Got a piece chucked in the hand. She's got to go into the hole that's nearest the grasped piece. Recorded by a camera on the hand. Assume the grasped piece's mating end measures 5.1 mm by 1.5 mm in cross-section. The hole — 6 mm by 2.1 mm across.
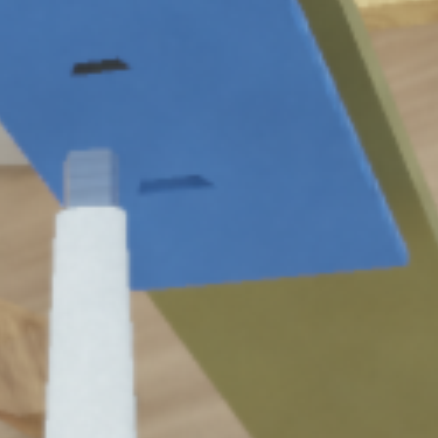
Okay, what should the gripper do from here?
Swing the piece's back end 2.5 degrees left, pivoting on its tip. Turn it 8.3 degrees counterclockwise, as seen from its back end. Shift the piece 6.6 mm toward the camera. Then push it straight in.
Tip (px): (90, 153)
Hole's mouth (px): (98, 66)
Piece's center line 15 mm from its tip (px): (90, 301)
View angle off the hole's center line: 59.7 degrees
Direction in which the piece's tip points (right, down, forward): [0.00, -0.86, 0.51]
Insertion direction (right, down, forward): [0.04, -0.87, 0.50]
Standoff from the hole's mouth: 5.5 mm
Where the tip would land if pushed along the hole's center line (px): (93, 101)
